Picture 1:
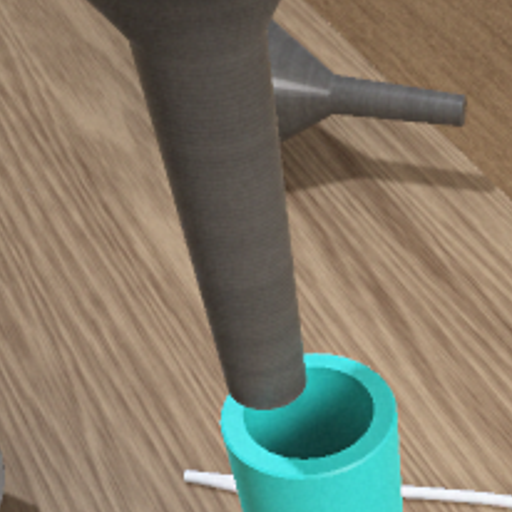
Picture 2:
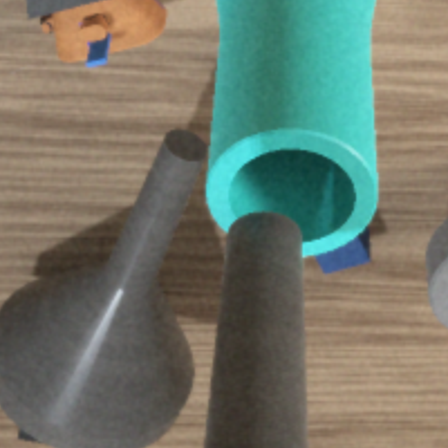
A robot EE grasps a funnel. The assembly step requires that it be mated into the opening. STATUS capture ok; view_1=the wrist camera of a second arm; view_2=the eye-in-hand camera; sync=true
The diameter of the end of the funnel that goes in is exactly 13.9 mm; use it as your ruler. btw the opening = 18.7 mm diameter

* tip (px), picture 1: (267, 381)
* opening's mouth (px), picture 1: (309, 411)
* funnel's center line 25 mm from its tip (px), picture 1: (237, 232)
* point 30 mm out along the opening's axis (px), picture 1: (281, 236)
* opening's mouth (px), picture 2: (292, 198)
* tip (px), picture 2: (264, 238)
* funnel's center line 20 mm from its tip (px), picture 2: (260, 343)
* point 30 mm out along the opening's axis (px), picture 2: (289, 356)
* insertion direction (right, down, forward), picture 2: [-0.02, -0.77, 0.64]
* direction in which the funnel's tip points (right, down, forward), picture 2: [-0.02, -0.77, 0.64]
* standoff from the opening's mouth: 4.4 mm
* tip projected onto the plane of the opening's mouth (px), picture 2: (265, 217)
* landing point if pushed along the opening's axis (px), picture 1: (271, 404)

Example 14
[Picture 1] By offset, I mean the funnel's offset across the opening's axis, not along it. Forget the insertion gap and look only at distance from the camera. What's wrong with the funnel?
Too far from the camera.

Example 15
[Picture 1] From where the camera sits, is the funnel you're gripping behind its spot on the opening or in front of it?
Behind

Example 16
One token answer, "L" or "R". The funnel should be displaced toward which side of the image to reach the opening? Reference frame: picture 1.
R

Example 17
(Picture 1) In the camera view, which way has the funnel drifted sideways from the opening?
To the left
